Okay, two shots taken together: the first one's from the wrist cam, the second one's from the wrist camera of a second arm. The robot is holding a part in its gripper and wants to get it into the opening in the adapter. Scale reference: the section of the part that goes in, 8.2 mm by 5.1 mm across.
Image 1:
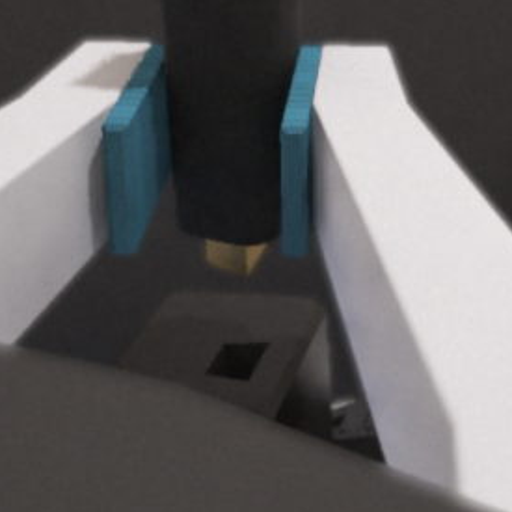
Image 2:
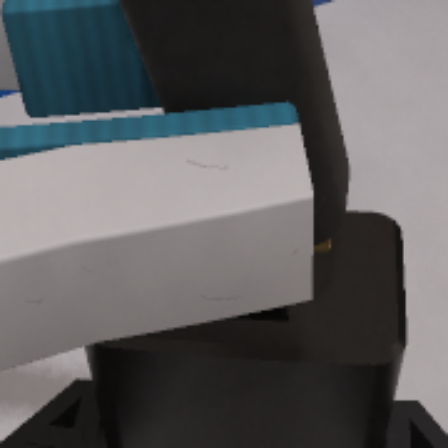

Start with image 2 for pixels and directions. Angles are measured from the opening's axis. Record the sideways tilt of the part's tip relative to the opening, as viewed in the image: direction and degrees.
Right, 12.2°
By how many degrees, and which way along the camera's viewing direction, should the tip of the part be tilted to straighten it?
6.3° toward the camera
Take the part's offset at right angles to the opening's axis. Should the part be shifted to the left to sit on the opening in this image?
Yes
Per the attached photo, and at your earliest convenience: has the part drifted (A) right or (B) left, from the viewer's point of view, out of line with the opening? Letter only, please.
A
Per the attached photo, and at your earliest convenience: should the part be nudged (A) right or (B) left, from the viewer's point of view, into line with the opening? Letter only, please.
B
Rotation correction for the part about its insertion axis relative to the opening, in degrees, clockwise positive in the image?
-4.9
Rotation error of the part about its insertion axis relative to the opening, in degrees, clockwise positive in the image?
+4.9
